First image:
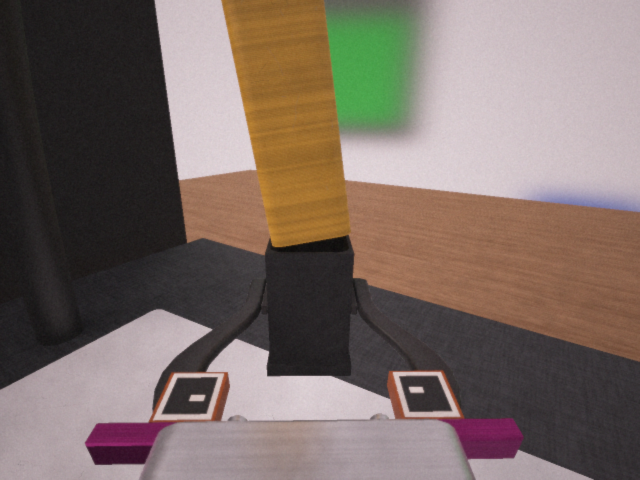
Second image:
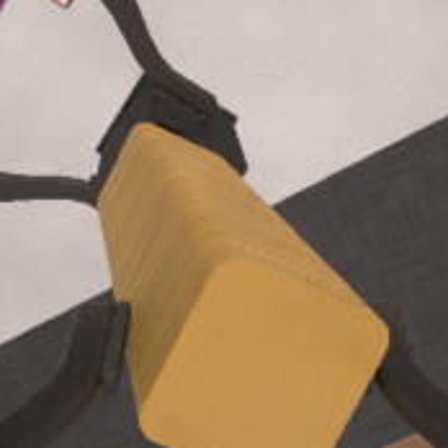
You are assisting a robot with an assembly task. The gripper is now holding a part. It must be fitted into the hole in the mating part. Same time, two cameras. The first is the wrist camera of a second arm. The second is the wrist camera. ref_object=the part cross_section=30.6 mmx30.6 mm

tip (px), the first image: [309, 229]
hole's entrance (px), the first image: [309, 237]
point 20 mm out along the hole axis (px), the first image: [310, 191]
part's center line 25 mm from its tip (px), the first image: [299, 168]
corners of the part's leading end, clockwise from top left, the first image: [273, 224], [339, 213], [353, 234], [271, 248]
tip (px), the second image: [162, 186]
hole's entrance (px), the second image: [170, 186]
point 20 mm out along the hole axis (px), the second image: [172, 211]
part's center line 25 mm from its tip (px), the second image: [173, 207]
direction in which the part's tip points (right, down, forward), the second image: [-0.21, -0.24, 0.95]
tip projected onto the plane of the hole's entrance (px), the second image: [162, 180]
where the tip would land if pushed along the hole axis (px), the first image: [309, 239]

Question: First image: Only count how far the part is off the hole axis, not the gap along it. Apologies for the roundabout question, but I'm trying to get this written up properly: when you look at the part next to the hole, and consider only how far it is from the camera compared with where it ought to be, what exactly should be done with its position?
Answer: Move it farther from the camera

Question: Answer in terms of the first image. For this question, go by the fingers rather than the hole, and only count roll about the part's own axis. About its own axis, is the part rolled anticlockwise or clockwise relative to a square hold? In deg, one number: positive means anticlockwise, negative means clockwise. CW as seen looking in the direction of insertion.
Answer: -28

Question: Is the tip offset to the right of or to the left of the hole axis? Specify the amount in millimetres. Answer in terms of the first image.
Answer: left, 0.2 mm

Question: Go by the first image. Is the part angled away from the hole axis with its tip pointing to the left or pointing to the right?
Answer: right

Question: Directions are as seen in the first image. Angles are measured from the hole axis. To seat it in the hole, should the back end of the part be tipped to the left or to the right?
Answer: right

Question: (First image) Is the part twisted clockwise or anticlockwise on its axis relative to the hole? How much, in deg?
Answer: anticlockwise, 5°

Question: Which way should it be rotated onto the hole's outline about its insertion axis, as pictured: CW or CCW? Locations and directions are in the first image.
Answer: CW

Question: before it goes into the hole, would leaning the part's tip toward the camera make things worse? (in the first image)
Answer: yes

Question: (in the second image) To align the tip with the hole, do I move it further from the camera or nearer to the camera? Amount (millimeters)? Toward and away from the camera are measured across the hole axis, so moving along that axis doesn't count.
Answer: further, 1.9 mm

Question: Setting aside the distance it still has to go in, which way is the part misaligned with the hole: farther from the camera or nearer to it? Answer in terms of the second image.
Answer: Nearer
